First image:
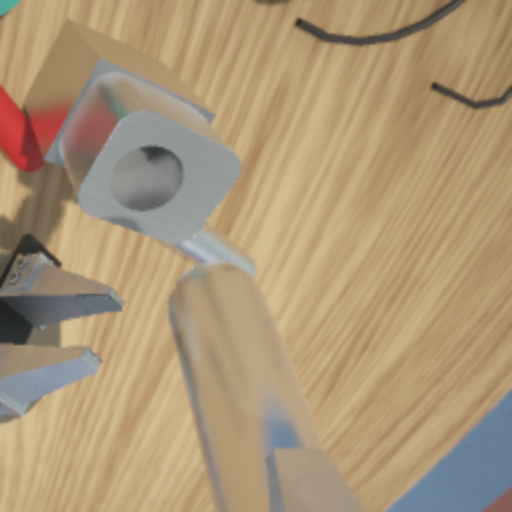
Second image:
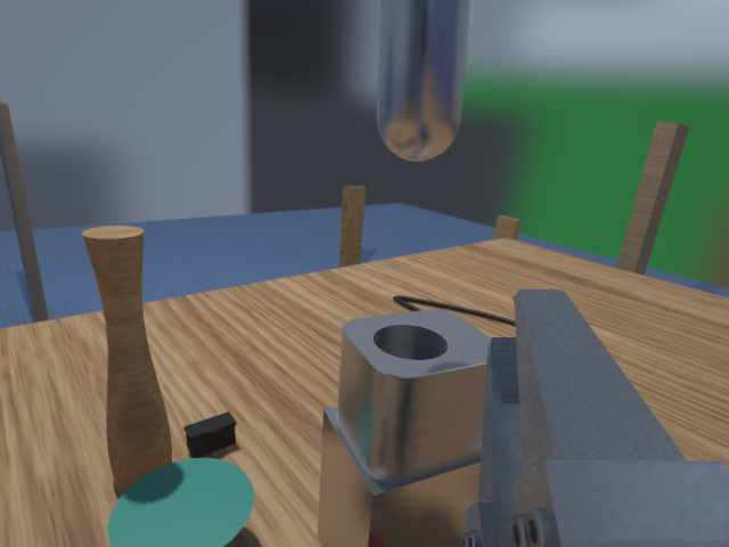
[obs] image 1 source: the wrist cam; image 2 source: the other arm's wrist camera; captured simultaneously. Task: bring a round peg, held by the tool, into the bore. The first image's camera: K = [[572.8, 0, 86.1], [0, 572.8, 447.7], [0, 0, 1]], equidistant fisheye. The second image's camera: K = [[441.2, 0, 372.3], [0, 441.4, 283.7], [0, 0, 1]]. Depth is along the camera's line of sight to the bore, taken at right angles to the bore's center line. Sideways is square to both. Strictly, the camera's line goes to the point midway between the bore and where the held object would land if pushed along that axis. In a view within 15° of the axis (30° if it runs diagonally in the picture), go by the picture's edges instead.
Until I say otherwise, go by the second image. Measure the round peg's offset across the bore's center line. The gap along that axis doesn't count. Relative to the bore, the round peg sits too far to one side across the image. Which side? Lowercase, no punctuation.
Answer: left
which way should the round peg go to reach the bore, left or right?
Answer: right
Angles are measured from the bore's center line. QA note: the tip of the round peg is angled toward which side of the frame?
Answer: Right
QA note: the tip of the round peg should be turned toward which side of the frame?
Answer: Left
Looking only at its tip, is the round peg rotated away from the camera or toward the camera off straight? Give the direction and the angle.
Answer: Away from the camera, 6°
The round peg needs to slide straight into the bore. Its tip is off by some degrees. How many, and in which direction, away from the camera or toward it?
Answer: 6 degrees, away from the camera.
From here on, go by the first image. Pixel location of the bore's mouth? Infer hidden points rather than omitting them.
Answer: (147, 179)
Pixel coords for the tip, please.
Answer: (206, 279)
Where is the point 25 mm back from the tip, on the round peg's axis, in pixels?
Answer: (230, 350)
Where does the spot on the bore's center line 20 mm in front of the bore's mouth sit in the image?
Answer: (164, 209)
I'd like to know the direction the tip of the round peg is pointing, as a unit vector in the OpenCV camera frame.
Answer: [-0.09, -0.84, 0.54]
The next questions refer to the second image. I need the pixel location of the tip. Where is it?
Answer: (415, 159)
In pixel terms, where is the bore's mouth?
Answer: (410, 341)
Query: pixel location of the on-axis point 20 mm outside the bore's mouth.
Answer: (416, 287)
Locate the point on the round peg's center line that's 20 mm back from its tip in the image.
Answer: (420, 88)
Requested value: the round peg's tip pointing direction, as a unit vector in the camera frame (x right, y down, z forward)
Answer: [-0.03, 0.90, 0.44]
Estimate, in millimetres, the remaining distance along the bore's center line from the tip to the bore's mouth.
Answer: 61.2 mm
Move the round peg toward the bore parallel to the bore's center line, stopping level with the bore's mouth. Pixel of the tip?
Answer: (396, 338)
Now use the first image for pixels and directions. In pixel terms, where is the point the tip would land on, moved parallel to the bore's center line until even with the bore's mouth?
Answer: (142, 167)
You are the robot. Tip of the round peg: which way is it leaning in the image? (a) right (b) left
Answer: a
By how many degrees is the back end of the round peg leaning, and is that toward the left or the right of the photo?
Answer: 6°, toward the left.
